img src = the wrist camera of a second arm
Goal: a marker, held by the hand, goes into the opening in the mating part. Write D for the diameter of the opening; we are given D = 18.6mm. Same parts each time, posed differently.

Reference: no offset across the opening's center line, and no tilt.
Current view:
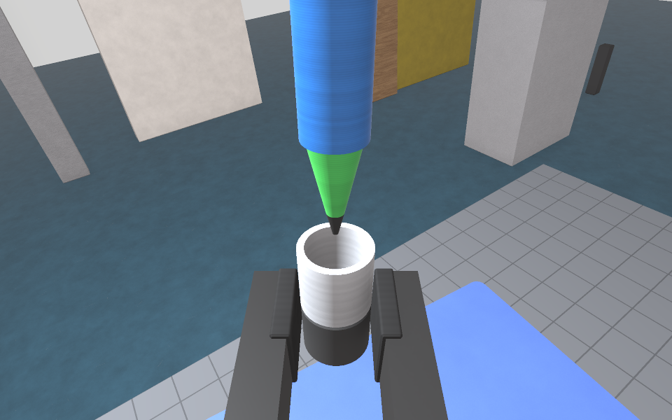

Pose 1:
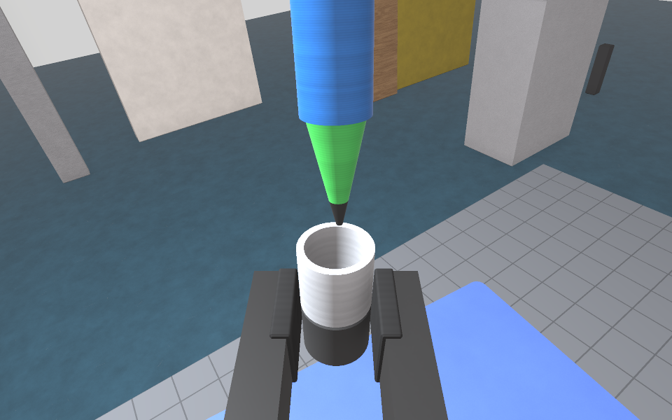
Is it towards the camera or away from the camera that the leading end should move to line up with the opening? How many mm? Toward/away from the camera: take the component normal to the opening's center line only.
3.3 mm away
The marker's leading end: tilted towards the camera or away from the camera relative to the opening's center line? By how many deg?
7° towards

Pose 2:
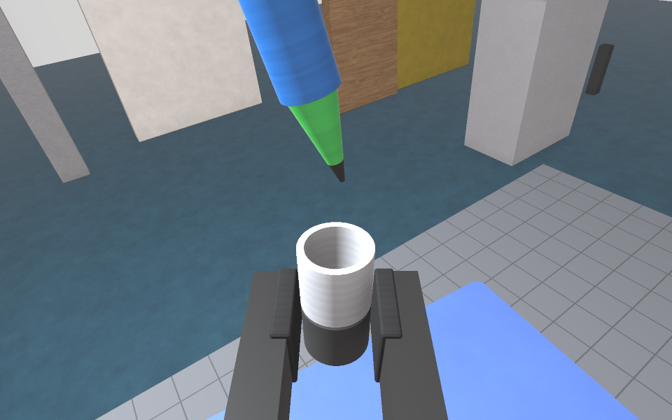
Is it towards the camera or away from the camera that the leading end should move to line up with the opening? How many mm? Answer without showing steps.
16.5 mm towards
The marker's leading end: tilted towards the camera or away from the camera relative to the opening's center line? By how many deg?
1° away

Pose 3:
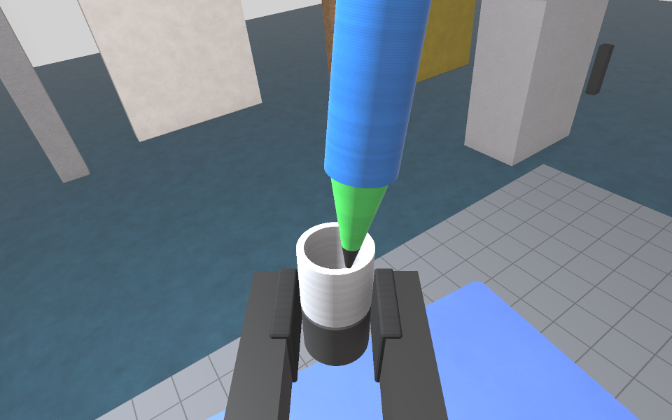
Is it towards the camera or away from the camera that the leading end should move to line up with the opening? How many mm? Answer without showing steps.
9.0 mm away
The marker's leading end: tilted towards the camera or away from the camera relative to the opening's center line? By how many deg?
3° towards

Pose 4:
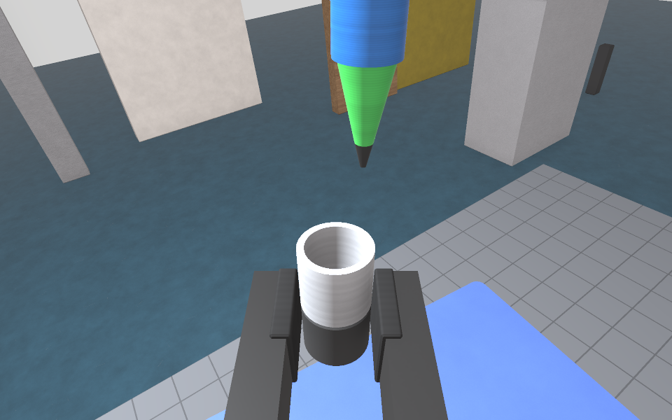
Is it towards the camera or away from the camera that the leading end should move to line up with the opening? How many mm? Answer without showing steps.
10.1 mm towards
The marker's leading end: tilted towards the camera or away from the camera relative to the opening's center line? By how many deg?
0°

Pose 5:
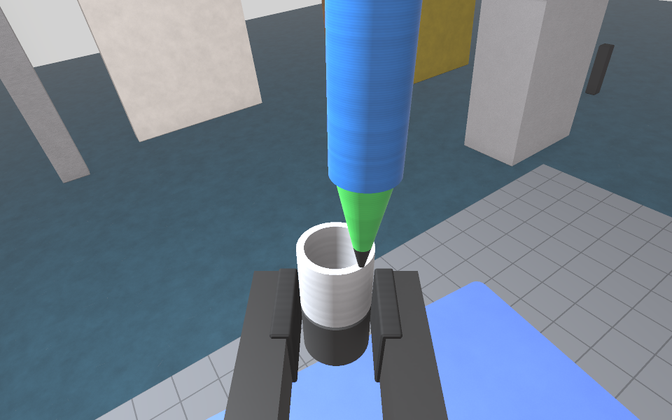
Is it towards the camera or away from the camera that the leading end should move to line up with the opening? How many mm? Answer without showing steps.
7.9 mm away
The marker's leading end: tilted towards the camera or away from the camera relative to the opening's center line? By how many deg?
0°

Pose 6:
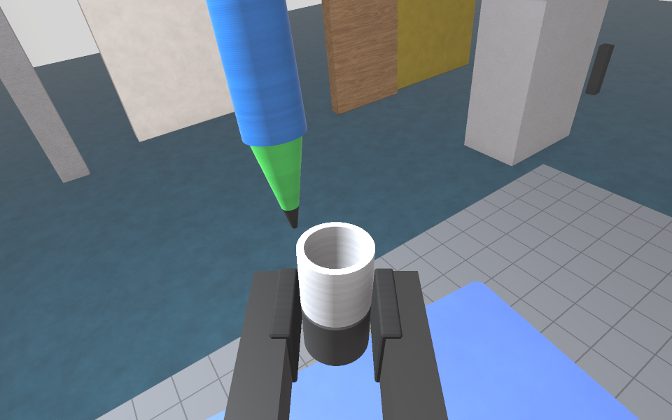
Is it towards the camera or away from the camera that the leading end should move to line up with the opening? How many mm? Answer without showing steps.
7.0 mm towards
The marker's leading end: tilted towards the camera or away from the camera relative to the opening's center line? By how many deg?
5° towards

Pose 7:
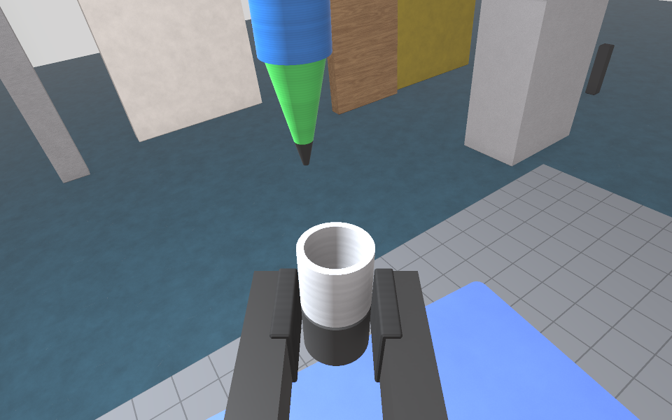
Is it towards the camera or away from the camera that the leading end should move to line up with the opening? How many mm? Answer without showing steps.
8.8 mm towards
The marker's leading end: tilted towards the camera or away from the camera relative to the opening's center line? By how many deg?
2° away
